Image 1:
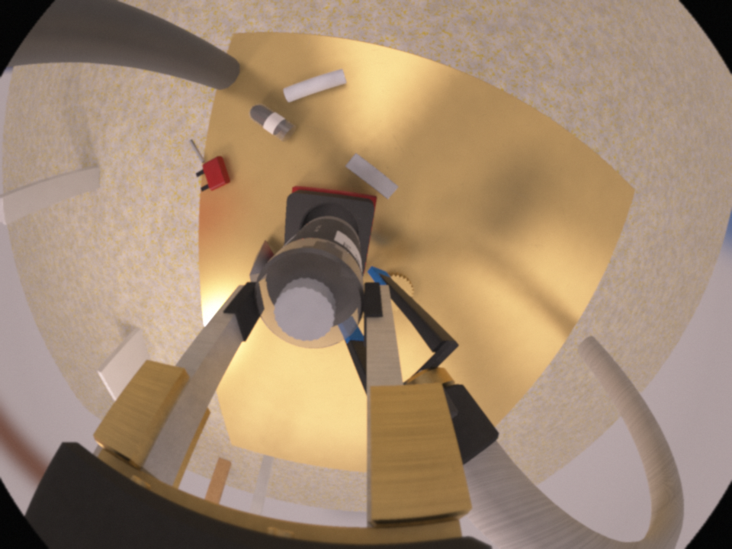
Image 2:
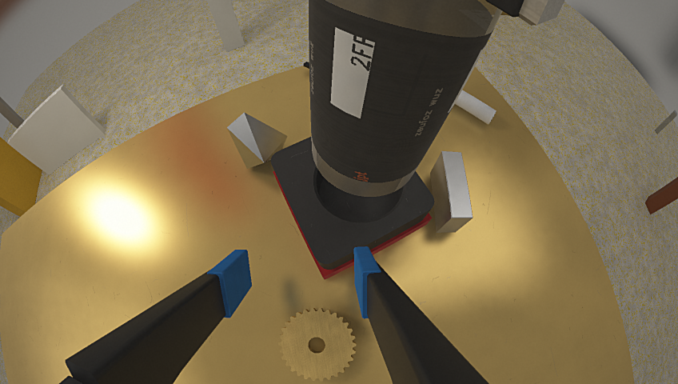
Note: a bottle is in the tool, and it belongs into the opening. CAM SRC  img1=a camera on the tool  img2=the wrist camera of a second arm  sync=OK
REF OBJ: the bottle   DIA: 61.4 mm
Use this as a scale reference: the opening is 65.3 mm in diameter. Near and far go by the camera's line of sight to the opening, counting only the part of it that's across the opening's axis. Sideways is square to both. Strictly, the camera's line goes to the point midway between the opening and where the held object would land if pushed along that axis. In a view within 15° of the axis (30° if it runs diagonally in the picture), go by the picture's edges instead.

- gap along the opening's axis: 44 mm
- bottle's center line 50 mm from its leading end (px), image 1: [322, 263]
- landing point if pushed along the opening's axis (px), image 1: [333, 234]
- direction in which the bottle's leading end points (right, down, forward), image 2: [-0.06, 0.43, 0.90]
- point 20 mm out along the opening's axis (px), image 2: [361, 163]
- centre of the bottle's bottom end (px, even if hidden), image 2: [365, 150]
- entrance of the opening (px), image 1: [329, 232]

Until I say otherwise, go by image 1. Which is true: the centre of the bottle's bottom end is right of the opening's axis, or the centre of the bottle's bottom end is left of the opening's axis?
right

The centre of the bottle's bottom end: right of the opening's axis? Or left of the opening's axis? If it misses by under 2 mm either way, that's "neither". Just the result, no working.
right
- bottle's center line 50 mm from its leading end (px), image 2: [381, 85]
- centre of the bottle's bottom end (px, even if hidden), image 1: [328, 247]
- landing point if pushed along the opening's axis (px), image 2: [361, 184]
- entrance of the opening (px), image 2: [360, 177]

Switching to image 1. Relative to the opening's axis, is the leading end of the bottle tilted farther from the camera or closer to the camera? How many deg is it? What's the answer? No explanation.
farther, 5.5°

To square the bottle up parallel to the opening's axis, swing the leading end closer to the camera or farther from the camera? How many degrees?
closer, 5.5°
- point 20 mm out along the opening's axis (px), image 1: [326, 237]

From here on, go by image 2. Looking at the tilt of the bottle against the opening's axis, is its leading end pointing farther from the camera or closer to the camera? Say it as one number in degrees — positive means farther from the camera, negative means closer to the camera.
-1.4
